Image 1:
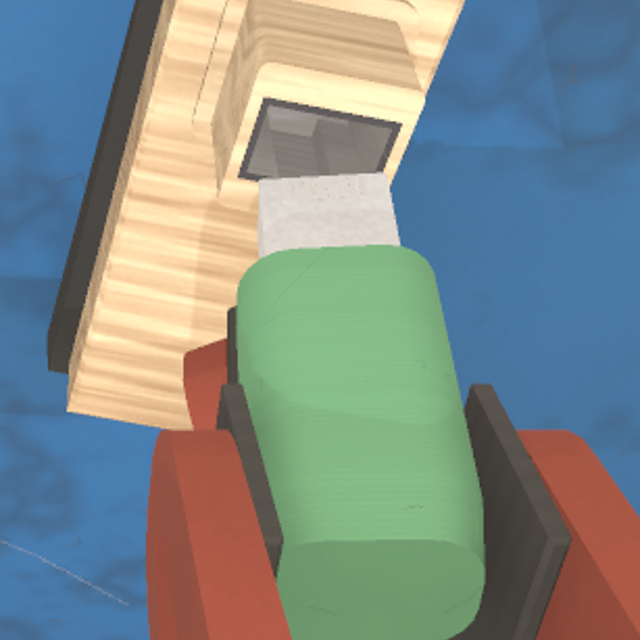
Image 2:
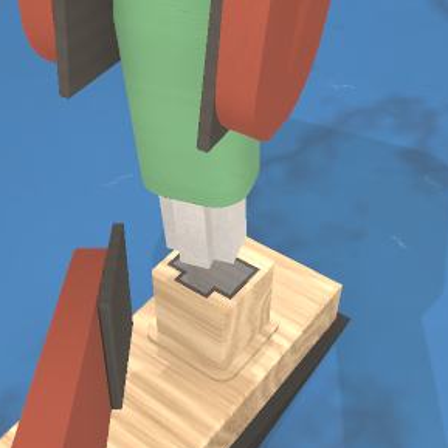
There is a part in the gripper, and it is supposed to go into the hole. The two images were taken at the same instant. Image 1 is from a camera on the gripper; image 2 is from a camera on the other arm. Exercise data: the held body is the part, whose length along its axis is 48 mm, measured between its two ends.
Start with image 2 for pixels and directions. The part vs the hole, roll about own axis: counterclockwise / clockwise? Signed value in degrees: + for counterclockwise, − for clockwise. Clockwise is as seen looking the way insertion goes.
+16
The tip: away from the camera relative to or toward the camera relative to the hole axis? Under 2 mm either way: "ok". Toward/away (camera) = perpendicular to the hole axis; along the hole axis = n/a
ok
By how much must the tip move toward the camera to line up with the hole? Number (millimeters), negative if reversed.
-1.4
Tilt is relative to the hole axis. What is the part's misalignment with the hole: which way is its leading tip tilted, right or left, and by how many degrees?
Right, 3 degrees
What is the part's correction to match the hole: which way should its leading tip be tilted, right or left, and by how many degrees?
Left, 3 degrees
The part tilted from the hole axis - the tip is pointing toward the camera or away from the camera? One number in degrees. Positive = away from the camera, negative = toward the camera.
+3
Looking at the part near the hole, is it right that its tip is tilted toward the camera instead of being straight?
No
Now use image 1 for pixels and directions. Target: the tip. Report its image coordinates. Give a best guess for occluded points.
(320, 204)
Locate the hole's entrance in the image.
(318, 150)
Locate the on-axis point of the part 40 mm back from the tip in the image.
(359, 513)
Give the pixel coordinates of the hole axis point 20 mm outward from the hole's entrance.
(342, 262)
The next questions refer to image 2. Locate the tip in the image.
(207, 242)
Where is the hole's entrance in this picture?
(213, 266)
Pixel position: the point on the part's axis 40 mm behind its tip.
(187, 21)
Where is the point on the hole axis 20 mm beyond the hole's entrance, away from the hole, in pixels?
(213, 177)
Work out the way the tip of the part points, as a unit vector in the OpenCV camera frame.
[0.06, 0.63, 0.78]
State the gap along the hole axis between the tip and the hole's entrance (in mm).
7.3 mm
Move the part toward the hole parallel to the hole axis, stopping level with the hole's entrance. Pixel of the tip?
(207, 272)
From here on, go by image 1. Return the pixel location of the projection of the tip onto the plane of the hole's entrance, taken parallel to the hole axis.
(312, 166)
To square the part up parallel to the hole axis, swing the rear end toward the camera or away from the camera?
Toward
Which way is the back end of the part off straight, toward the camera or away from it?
Away from the camera, by 4°.
